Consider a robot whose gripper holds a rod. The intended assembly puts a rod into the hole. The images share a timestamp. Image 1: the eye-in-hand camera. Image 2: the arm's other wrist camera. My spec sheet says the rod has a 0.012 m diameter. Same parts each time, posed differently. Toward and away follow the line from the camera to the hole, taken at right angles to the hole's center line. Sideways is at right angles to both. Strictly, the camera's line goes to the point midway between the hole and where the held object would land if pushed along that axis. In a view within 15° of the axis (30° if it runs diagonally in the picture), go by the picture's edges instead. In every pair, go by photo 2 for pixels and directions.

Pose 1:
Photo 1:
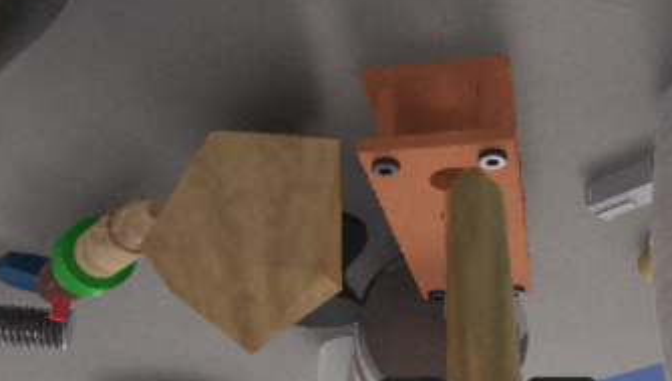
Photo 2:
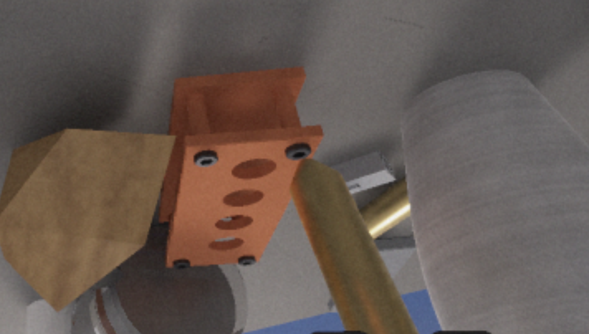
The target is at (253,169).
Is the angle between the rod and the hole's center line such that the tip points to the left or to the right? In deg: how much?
5.7° left
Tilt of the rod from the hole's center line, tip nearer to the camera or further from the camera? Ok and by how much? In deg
11.8° further
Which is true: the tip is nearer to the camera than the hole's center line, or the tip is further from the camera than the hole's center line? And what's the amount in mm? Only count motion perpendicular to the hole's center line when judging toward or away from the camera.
20.0 mm nearer
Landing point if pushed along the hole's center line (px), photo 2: (295,124)
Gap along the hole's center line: 11.2 mm

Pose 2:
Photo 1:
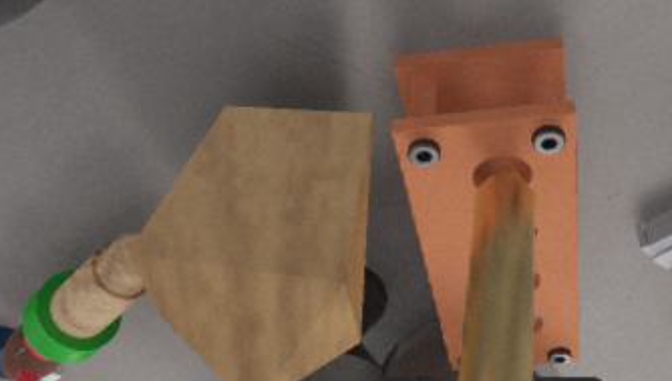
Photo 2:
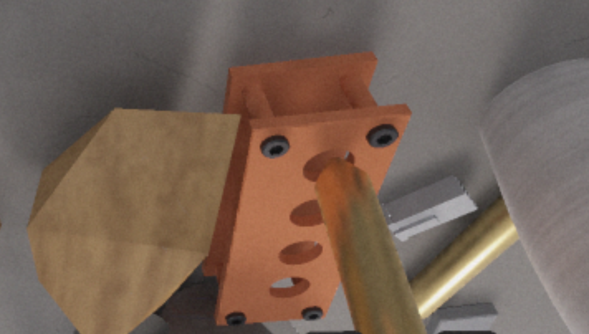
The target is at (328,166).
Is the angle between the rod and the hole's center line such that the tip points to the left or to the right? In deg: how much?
5.7° right
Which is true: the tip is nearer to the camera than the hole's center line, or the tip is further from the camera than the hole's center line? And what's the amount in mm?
1.2 mm nearer
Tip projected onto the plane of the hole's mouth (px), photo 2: (334,160)
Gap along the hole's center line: 0.4 mm

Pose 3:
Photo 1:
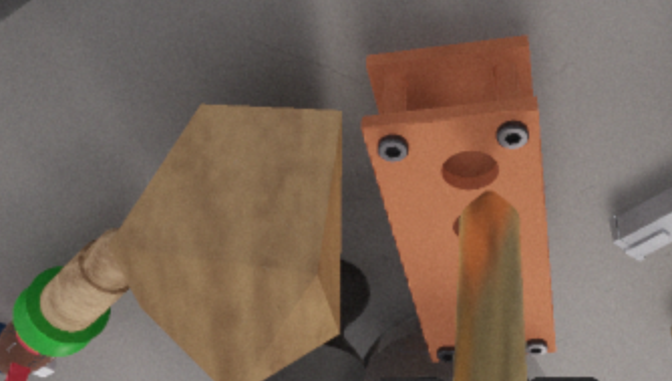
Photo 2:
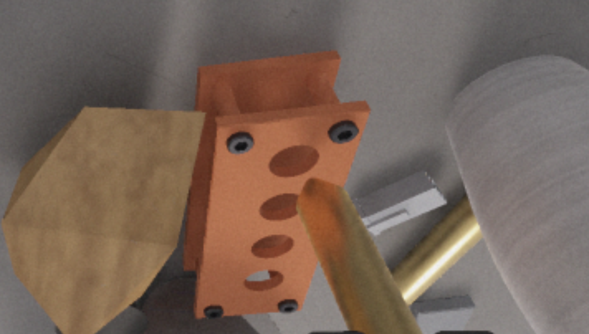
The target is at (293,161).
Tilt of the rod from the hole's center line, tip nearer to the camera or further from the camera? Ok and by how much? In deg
8.8° further
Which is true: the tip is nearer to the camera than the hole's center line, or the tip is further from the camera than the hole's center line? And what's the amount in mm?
4.1 mm further
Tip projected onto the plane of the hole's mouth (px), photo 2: (306,167)
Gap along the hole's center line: 5.1 mm
